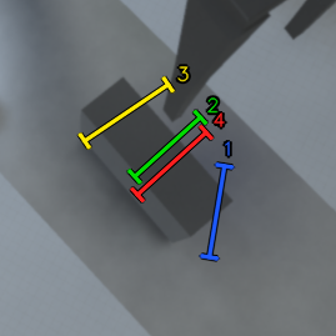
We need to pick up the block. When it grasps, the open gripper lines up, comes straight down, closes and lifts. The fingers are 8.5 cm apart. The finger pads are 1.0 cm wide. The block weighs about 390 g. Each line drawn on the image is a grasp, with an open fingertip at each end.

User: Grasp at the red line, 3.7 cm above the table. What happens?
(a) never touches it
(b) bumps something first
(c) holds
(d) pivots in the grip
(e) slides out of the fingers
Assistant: c
